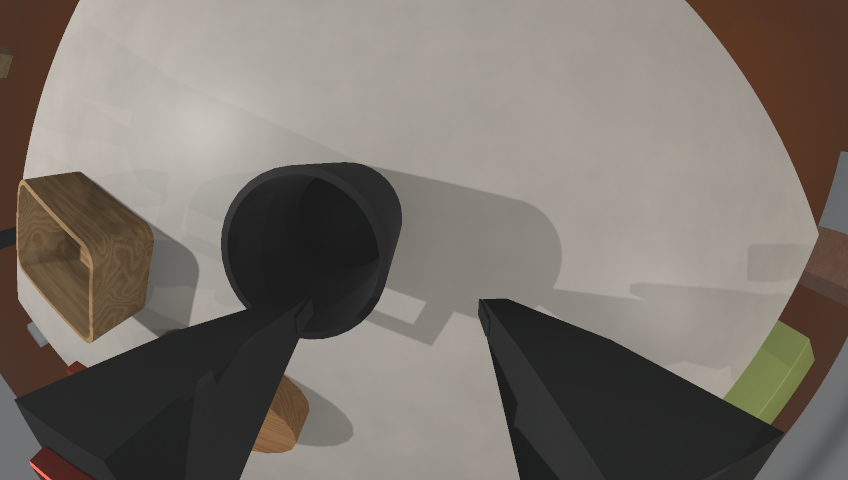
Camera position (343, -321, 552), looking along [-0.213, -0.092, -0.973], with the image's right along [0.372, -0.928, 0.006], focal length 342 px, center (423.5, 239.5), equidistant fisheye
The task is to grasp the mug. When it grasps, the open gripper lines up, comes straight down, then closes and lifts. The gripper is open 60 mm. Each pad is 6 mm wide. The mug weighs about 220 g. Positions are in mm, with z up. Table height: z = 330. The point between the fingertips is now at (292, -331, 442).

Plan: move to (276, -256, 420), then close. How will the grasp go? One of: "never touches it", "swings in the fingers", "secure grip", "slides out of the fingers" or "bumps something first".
secure grip
